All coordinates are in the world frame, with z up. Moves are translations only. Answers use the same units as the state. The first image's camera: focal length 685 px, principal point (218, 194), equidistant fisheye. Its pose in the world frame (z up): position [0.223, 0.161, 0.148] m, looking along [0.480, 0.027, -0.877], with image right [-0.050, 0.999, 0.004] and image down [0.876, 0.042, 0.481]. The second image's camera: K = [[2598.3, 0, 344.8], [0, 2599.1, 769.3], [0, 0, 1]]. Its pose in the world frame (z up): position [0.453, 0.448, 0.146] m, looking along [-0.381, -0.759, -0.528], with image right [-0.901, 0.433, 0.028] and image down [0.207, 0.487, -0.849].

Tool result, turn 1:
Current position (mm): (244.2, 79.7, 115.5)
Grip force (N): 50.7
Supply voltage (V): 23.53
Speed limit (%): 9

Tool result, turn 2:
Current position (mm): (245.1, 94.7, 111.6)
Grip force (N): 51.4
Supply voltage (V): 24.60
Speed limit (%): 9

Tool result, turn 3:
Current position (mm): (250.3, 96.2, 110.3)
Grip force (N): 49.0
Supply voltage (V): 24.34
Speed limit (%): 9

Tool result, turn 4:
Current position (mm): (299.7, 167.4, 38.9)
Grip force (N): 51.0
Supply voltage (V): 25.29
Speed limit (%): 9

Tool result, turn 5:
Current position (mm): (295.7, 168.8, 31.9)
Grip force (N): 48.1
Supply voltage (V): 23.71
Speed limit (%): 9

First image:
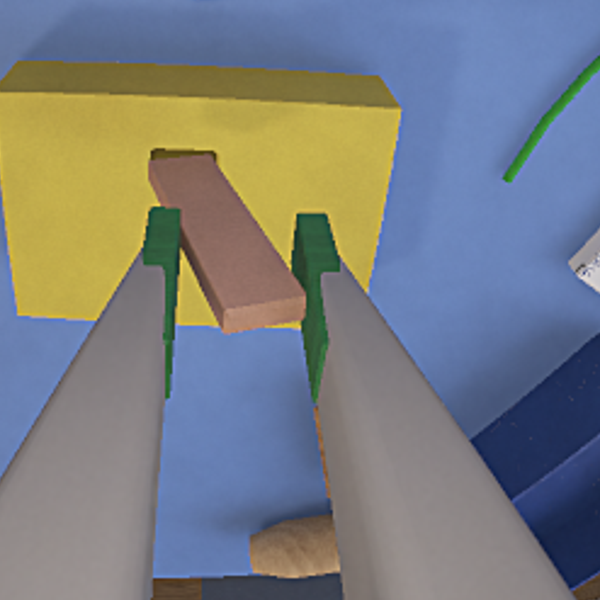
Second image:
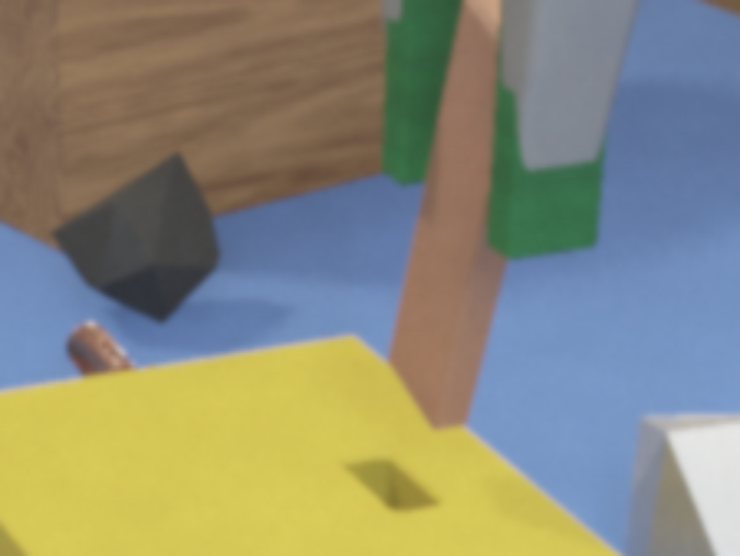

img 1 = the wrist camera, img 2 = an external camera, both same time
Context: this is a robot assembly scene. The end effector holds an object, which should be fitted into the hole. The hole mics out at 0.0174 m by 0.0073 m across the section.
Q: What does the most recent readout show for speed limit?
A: 9%
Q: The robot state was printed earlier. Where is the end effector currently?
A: (295.7, 168.8, 31.9)
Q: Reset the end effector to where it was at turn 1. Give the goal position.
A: (244.2, 79.7, 115.5)
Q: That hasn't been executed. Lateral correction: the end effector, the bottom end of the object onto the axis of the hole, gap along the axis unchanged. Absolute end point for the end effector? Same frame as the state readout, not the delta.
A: (300.7, 169.5, 31.9)
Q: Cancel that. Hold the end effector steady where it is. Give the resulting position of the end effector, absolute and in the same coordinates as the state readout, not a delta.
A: (295.7, 168.8, 31.9)
